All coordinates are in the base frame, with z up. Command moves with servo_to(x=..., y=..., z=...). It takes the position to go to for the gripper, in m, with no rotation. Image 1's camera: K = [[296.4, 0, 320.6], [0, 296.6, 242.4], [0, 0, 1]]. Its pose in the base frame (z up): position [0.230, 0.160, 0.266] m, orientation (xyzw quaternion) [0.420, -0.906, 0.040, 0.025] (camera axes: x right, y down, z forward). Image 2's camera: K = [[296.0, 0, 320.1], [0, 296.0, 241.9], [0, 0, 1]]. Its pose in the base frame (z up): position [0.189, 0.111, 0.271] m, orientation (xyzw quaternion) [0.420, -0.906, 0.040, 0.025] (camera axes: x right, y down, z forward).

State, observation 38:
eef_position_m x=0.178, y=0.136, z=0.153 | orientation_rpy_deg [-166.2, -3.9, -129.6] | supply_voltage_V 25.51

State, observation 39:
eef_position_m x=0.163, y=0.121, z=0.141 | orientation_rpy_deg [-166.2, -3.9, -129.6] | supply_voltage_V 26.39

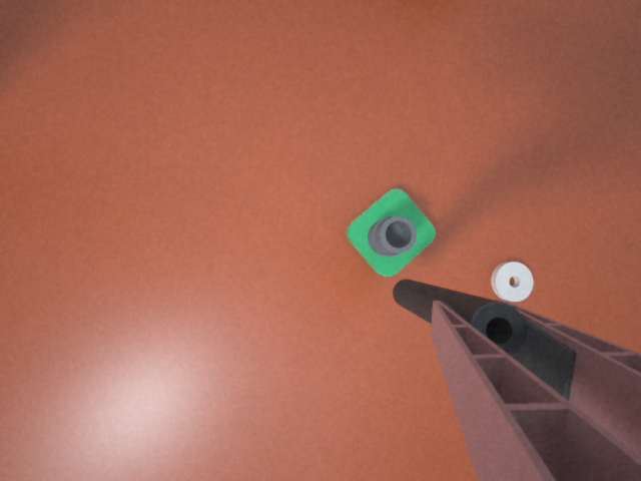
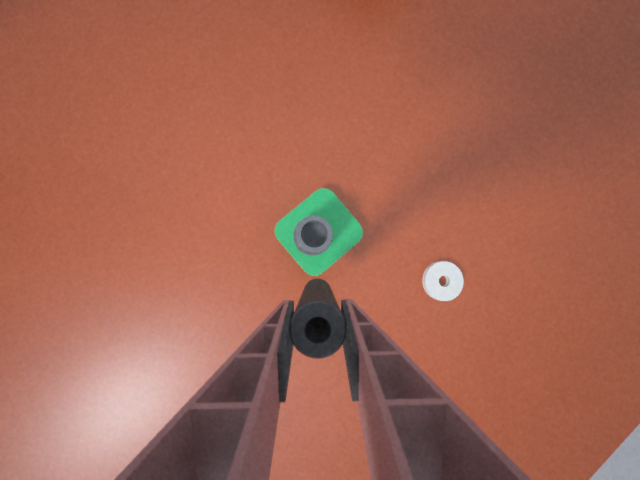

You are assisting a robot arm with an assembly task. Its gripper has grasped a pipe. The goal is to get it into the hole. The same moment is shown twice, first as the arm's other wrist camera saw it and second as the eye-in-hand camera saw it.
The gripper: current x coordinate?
0.163 m
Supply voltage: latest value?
26.39 V
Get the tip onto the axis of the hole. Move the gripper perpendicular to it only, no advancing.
servo_to(x=0.197, y=0.094, z=0.141)
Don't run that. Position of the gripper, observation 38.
x=0.178, y=0.136, z=0.153
